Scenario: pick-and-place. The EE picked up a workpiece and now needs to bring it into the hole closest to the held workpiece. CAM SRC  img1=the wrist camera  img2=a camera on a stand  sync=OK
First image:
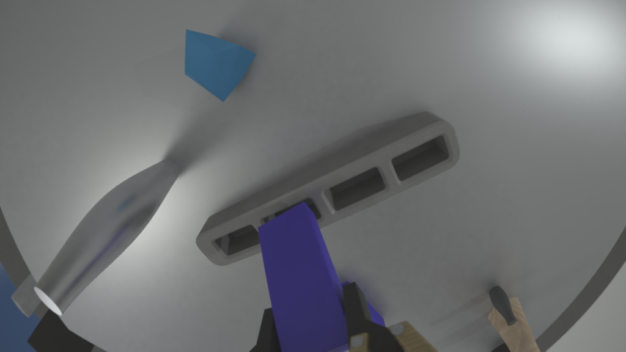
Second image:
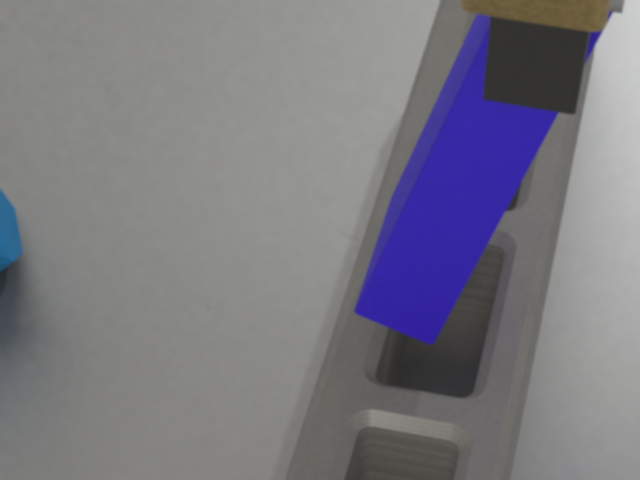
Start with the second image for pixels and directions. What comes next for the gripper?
Swing the workpiece's rear end 20 degrees left and 5 degrees closer to the camera, pivoting on its leading end. Shift the workpiece 5.6 mm right and 1.2 mm closer to the camera. Then guide it straight in.
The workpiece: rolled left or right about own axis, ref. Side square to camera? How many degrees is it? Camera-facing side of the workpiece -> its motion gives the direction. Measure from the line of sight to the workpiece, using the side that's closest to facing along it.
Right, 7 degrees
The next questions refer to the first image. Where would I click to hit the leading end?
[285, 220]
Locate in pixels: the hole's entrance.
[291, 220]
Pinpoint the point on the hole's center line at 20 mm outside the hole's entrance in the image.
[288, 239]
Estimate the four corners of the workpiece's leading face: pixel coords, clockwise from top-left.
[257, 227], [303, 201], [314, 214], [269, 238]
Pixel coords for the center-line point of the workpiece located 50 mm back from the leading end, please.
[305, 292]
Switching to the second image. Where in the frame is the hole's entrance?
[442, 304]
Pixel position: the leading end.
[411, 267]
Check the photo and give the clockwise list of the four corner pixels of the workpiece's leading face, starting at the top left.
[391, 195], [464, 225], [432, 346], [352, 313]
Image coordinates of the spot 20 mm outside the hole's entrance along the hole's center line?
[445, 225]
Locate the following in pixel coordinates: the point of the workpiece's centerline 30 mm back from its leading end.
[475, 138]
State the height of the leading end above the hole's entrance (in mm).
8.3 mm
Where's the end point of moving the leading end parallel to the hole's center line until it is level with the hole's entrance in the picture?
[411, 298]
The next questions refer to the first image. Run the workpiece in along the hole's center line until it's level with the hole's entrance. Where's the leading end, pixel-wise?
[287, 213]
